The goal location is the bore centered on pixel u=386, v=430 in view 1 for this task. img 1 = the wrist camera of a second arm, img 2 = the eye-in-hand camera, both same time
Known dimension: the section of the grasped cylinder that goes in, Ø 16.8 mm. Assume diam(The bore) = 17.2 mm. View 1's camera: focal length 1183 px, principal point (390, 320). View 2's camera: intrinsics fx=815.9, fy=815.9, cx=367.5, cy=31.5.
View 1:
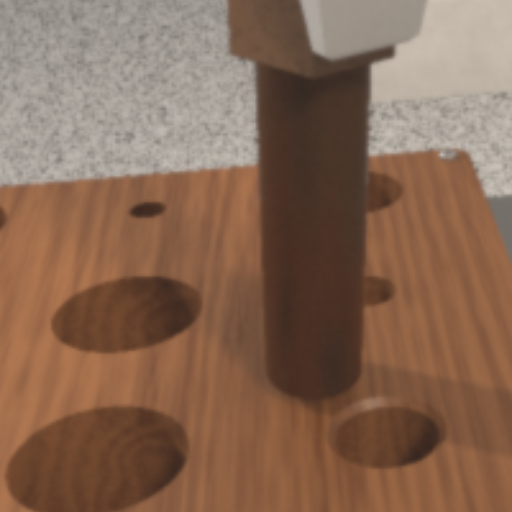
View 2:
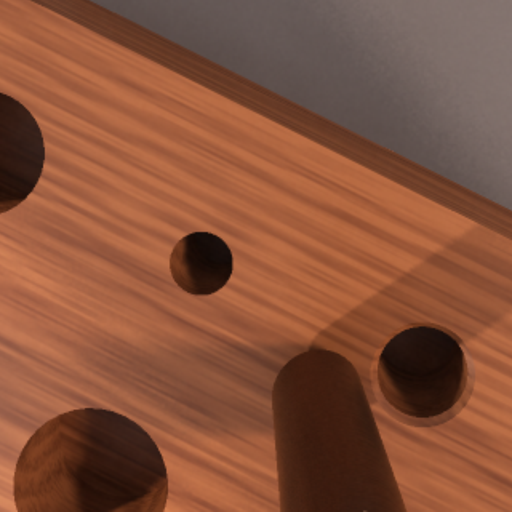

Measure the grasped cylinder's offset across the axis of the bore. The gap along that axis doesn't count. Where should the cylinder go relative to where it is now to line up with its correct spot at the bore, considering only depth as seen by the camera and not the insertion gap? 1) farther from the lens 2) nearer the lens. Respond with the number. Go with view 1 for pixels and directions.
2
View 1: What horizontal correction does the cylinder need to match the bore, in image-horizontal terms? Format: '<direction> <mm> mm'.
right 11.3 mm
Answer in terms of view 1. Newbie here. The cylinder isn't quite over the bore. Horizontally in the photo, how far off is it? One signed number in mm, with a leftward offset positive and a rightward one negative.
+11.3 mm
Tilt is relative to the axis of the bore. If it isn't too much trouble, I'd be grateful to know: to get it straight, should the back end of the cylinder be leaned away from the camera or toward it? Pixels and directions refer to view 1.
Away
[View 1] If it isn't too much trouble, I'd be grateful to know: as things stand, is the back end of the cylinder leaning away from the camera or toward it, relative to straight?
Toward
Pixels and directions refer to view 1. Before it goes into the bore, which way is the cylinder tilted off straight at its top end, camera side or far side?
Camera side
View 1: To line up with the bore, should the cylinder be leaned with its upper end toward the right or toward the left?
Its upper end should be leaned toward the left.
